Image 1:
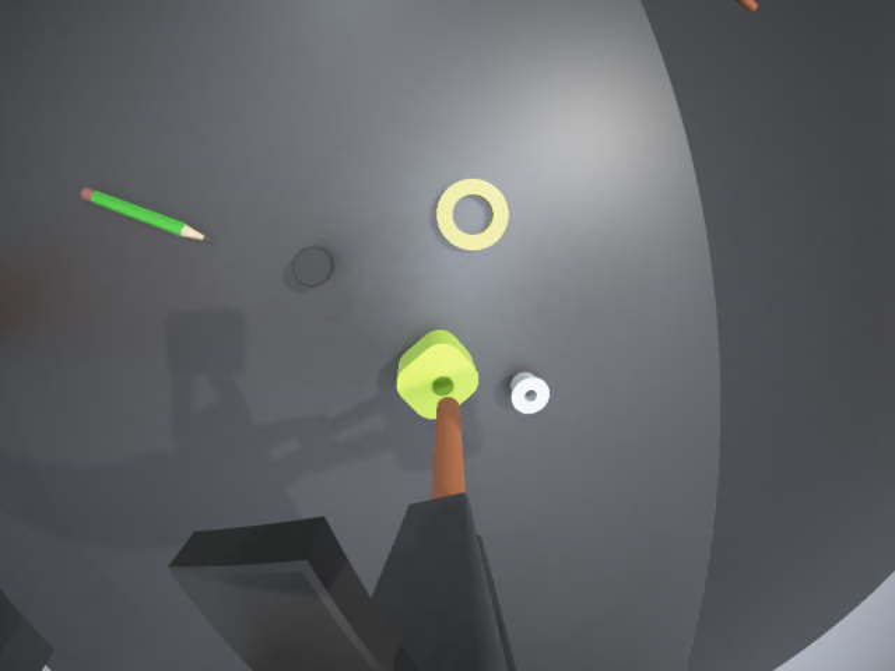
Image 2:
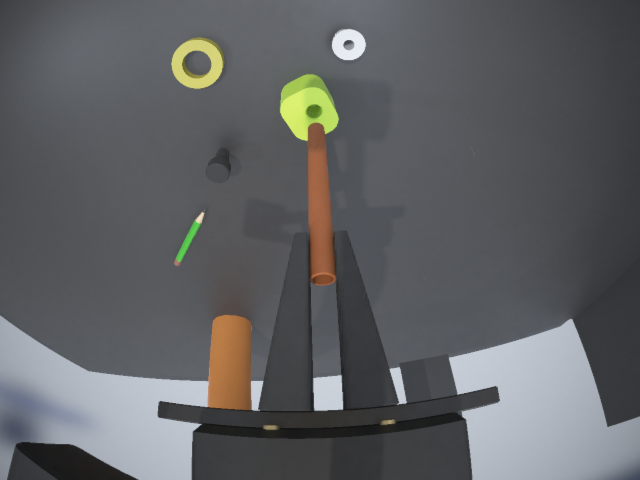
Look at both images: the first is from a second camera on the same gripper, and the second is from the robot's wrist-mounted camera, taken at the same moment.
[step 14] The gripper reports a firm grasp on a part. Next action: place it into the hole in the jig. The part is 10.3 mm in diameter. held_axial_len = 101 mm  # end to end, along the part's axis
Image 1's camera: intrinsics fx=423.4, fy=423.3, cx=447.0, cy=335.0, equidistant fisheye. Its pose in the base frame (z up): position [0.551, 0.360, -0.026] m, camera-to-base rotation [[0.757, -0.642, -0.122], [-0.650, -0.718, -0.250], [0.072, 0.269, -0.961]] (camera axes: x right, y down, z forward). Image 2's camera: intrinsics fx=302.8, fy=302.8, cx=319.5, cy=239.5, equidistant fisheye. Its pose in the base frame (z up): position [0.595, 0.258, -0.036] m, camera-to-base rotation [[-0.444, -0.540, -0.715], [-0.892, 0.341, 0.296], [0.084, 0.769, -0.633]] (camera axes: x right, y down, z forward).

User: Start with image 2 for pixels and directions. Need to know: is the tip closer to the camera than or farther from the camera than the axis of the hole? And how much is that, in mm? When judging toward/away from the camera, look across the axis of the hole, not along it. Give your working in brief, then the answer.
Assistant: Image 2: tip at (316, 129), hole at (314, 112)
Image 1: tip at (448, 407), hole at (443, 387)
Let g be the gap along the axis, d the offset away from image 2's camera, and s the offset to the right in image 2
s ≈ -0.7 mm
In image 2 it looks 10.7 mm out along the axis: 0.45 g + 0.89 d = 10.7
In image 1 it looks 0.8 mm across the axis (right is positive): -0.97 d + 0.22 s = 0.8
Solving: g = 25.7 mm, d = -1.0 mm
=> Closer, 1.0 mm
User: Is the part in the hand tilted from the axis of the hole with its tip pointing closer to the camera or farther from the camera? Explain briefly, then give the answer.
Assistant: Tip at (316, 129)
50 mm back along its center line: (318, 185)
If it were straight, that would be at (323, 180)
The difference has a component of 4.4 px farther from the camera
At about 1.58 px/mm, that's 4.4 / 1.58 = 2.8 mm
Its back end leans asin(2.8 / 50) = 3° that way, so its tip points closer to the camera
=> Closer
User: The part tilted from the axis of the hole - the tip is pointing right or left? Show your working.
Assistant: Tip at (316, 129)
50 mm back along its center line: (318, 185)
If it were straight, that would be at (323, 180)
The difference has a component of 5.8 px left
At about 2.08 px/mm, that's 5.8 / 2.08 = 2.8 mm
Its back end leans asin(2.8 / 50) = 3° that way, so its tip points right
=> Right
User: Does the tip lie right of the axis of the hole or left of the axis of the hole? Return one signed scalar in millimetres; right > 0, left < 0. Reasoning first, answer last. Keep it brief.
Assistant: Tip at (316, 129), hole at (314, 112)
Gap along the axis ≈ 25.8 mm
Pushed straight in, it lands at (313, 111)
Its miss has a component of 1.0 px left
Scale that way ≈ 1.49 px/mm
Offset = 1.0 / 1.49 = 0.7 mm
=> -0.7
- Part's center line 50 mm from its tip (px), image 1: (448, 464)
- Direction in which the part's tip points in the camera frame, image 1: [0.00, -0.24, 0.97]
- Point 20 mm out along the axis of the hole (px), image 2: (316, 126)
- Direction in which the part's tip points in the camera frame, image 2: [-0.03, -0.81, 0.59]
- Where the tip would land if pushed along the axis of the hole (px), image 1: (444, 385)
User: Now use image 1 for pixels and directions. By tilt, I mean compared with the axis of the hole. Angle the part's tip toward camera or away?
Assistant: toward
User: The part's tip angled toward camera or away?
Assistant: away
